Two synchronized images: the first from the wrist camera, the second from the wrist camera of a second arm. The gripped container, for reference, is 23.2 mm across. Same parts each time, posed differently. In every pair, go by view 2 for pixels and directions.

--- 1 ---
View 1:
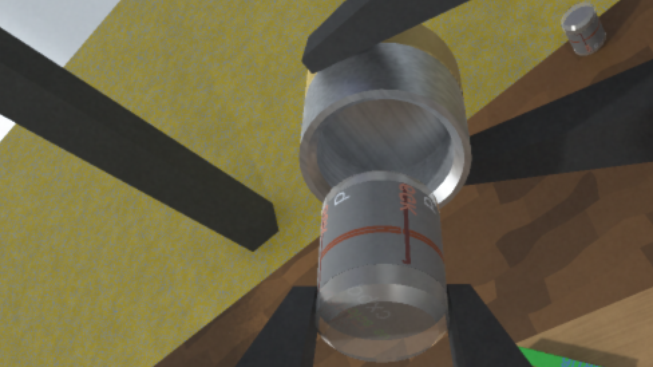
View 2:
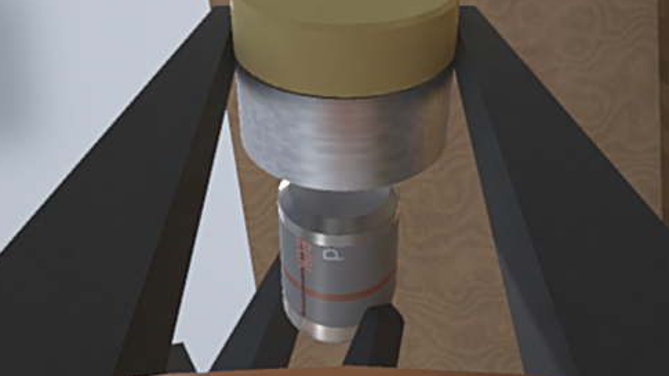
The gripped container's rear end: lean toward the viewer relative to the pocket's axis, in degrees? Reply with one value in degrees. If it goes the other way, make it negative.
0
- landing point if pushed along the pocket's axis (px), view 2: (338, 123)

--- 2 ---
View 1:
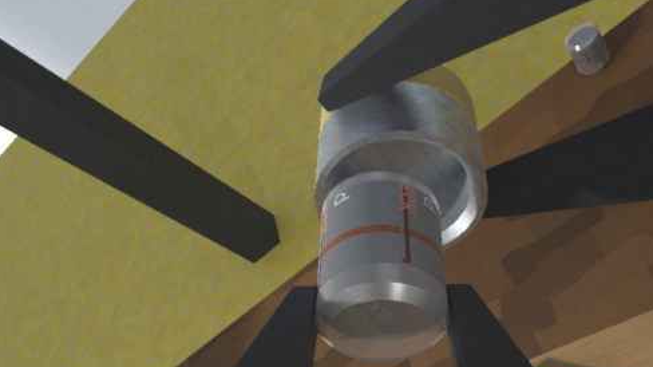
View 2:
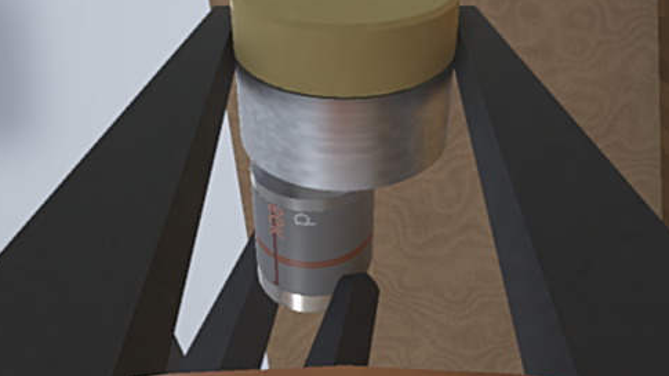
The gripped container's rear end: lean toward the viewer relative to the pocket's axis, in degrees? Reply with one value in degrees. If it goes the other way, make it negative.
0
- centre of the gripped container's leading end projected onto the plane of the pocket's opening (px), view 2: (312, 121)

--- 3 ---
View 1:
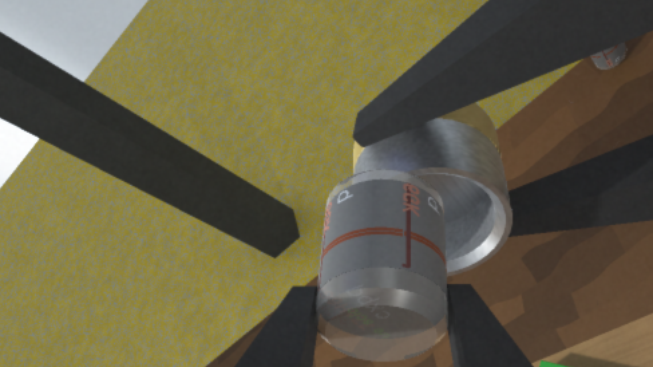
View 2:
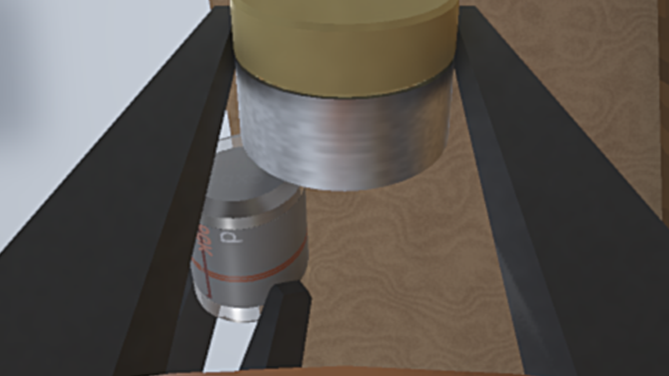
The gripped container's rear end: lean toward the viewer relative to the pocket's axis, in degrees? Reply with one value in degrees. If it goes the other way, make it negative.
-3
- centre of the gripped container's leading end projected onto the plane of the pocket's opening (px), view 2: (237, 127)

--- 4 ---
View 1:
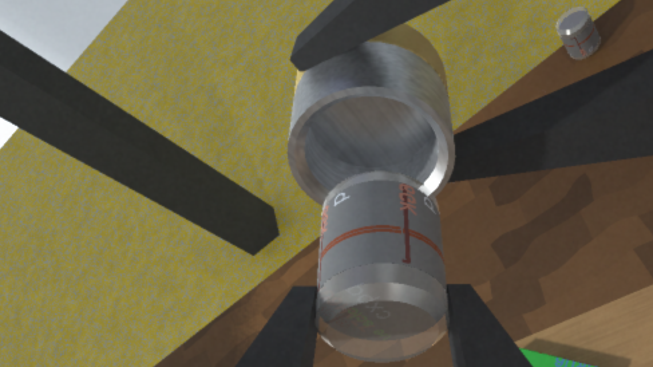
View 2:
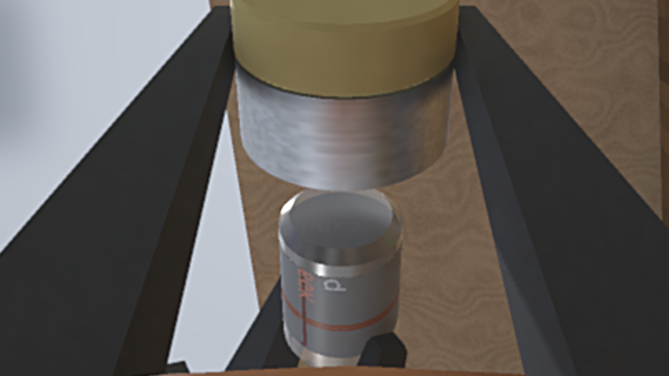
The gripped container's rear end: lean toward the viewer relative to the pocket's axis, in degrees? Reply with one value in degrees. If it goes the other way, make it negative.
0
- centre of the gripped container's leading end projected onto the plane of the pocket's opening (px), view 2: (340, 134)
